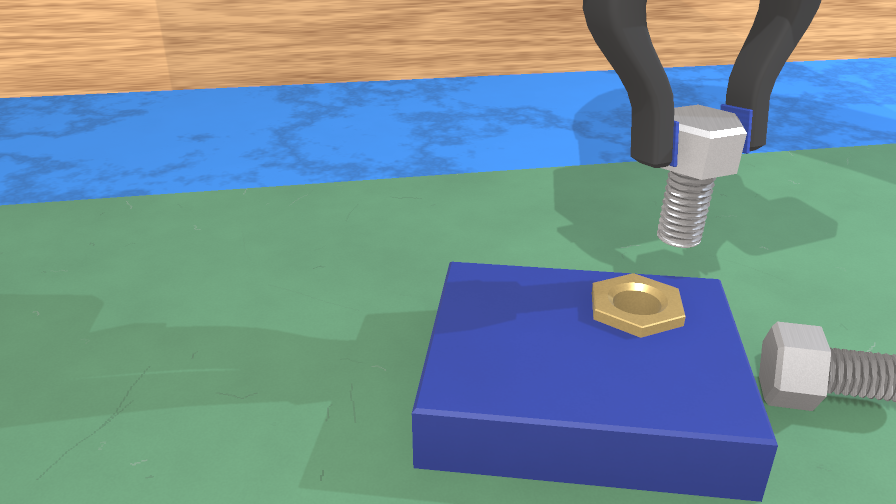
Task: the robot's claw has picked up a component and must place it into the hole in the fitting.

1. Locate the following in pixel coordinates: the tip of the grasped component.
(678, 237)

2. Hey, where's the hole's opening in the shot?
(637, 298)

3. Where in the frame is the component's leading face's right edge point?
(699, 241)

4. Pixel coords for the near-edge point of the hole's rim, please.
(635, 311)

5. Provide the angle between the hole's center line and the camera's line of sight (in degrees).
58°

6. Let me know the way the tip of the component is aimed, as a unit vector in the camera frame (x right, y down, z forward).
[-0.03, 0.86, 0.51]

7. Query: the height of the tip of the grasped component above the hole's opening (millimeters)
16.1 mm

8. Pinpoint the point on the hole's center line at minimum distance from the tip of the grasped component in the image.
(643, 258)

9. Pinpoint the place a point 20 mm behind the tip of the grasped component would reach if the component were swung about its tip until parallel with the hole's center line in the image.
(687, 186)

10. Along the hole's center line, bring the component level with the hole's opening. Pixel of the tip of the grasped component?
(671, 276)

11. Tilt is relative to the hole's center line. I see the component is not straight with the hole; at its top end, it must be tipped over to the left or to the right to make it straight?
It must be tipped to the left.

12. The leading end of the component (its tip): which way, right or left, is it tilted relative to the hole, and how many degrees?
Left, 2°

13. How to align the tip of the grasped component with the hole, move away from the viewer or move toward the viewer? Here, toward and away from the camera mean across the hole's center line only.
Toward

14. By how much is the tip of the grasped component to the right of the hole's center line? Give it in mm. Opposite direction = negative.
10.5

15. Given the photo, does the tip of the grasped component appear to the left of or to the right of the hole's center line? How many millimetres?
Right, 10.5 mm
